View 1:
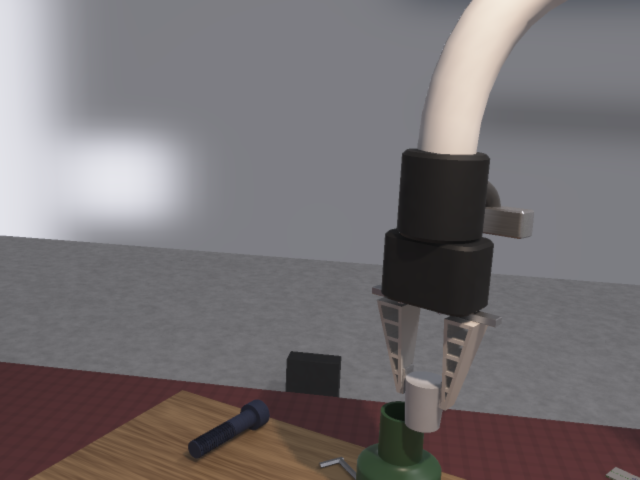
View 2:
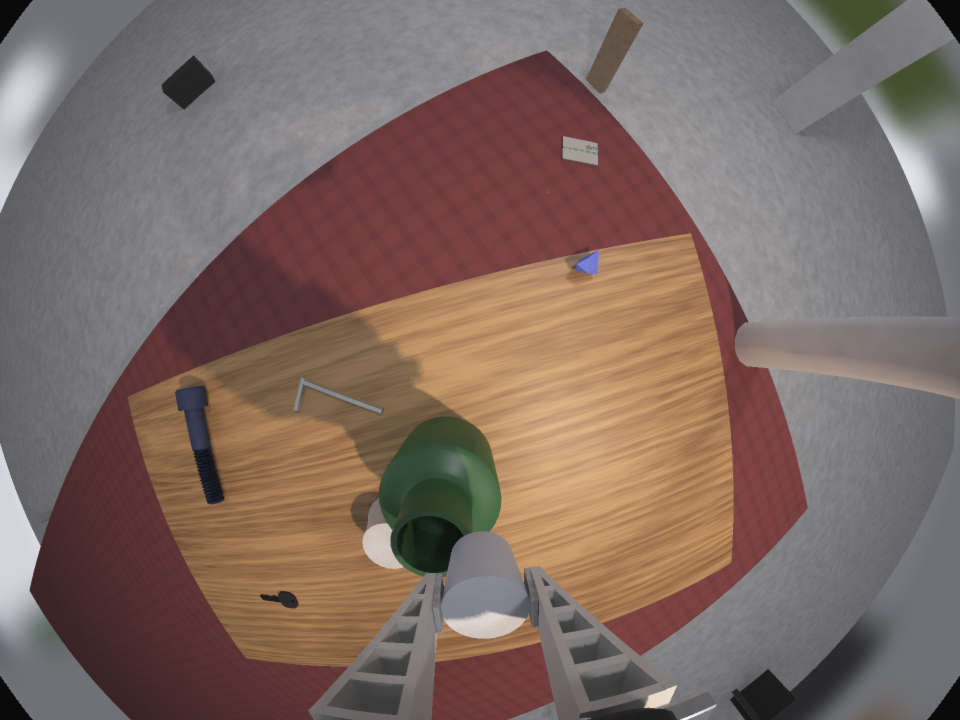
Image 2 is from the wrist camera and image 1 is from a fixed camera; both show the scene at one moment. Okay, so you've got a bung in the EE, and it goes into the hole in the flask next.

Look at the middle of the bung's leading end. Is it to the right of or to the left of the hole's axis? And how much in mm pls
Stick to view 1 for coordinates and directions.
16.1 mm right
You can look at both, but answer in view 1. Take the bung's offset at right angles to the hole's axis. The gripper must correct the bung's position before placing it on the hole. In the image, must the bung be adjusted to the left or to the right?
To the left
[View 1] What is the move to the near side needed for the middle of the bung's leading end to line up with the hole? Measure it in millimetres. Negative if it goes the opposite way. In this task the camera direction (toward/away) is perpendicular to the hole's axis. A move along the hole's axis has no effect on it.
-17.1
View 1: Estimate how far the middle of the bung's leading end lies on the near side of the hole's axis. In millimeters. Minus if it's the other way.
+17.1
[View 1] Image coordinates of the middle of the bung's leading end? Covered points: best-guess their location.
[422, 423]
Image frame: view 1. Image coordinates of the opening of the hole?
[403, 411]
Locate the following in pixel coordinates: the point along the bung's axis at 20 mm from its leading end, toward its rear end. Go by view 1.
[424, 400]
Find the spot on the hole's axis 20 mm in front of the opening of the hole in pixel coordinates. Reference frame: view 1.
[404, 389]
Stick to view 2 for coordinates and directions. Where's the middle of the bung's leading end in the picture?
[481, 556]
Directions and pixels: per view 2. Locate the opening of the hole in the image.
[431, 545]
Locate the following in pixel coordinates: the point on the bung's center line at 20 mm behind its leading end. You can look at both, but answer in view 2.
[483, 581]
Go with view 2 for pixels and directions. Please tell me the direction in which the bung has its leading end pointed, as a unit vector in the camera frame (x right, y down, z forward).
[-0.03, -0.02, 1.00]
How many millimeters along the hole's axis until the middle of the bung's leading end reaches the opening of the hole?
0.3 mm
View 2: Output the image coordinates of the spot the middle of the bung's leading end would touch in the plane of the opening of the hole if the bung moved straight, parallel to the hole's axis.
[481, 556]
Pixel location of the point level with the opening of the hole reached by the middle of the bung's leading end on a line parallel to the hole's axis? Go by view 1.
[422, 424]
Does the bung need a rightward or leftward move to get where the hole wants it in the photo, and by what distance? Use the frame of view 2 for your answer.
Leftward, 23.1 mm
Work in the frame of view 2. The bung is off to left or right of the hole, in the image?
Right
